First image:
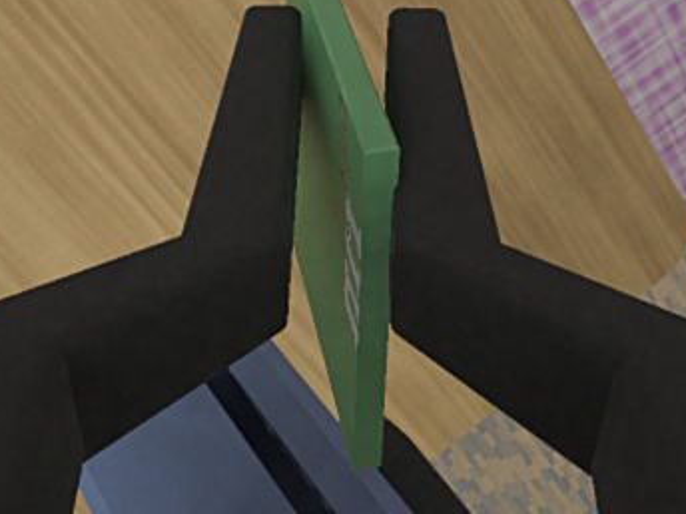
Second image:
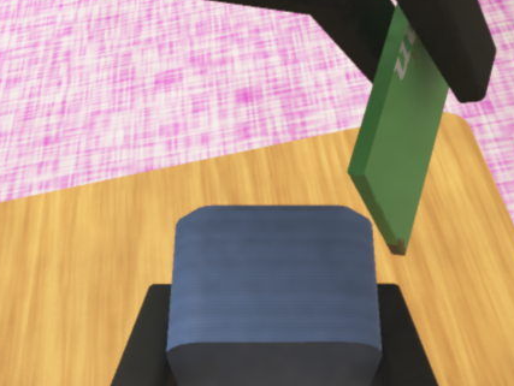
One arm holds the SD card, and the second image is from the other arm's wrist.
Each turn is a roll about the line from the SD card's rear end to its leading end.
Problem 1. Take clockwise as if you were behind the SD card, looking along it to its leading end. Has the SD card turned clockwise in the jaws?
no
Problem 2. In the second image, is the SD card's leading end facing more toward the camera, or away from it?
toward
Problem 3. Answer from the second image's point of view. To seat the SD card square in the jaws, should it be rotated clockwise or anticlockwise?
anticlockwise
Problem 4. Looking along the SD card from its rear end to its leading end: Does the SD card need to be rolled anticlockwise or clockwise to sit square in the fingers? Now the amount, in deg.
14° clockwise
